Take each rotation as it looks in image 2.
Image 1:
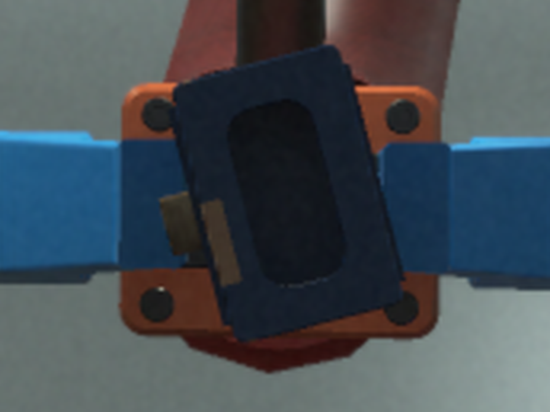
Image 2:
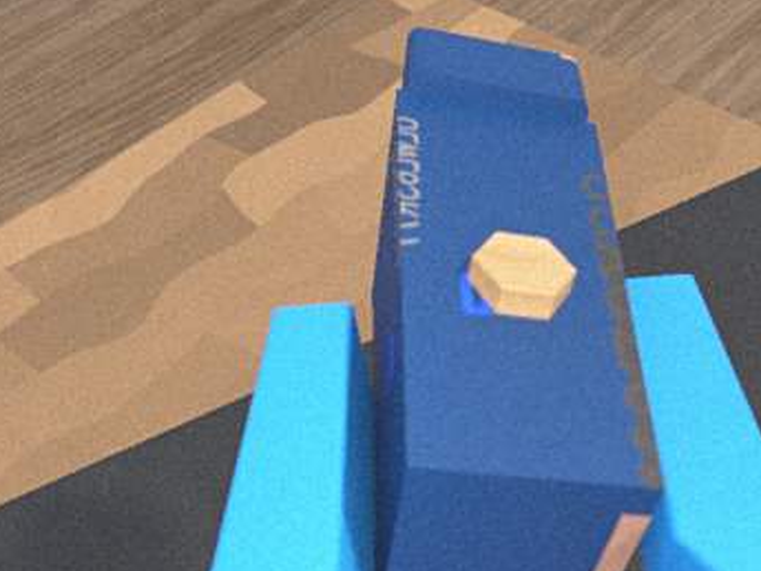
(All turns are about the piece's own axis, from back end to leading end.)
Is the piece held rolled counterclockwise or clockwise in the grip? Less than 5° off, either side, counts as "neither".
clockwise

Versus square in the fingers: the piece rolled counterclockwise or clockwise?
clockwise

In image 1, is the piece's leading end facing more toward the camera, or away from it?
toward
